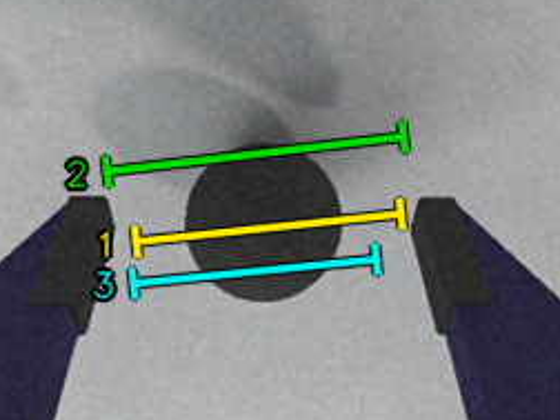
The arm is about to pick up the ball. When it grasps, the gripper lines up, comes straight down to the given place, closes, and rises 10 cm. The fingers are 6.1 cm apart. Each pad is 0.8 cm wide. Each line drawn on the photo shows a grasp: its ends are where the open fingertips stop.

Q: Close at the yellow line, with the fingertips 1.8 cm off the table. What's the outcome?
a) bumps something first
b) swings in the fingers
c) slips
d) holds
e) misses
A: d
